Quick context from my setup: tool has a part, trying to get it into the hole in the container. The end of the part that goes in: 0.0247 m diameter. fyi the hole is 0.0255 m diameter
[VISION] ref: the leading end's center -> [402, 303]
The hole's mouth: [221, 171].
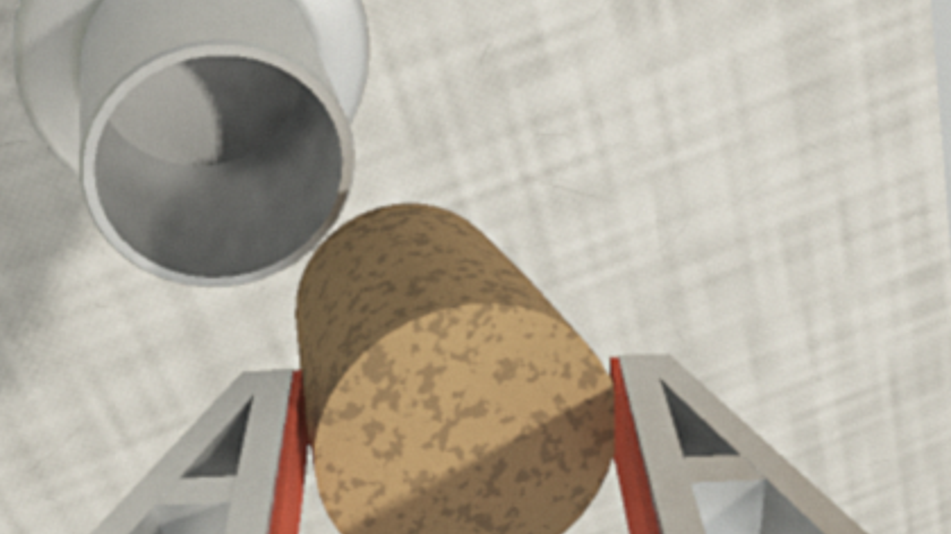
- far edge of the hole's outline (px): [256, 271]
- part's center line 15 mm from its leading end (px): [433, 369]
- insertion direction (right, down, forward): [-0.24, -0.45, 0.86]
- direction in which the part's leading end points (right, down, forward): [-0.23, -0.35, 0.91]
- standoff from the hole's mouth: 10 mm
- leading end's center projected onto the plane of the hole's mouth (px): [382, 255]

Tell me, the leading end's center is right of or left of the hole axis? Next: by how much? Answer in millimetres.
14 mm right

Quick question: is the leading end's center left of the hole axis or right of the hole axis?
right

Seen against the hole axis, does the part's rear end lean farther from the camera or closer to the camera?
closer

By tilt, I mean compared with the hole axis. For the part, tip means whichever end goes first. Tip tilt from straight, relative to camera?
6° away from the camera.

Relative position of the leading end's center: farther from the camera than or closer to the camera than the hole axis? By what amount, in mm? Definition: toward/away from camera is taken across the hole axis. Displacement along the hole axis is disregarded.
16 mm farther

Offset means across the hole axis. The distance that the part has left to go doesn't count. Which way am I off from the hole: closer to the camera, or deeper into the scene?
Deeper into the scene.
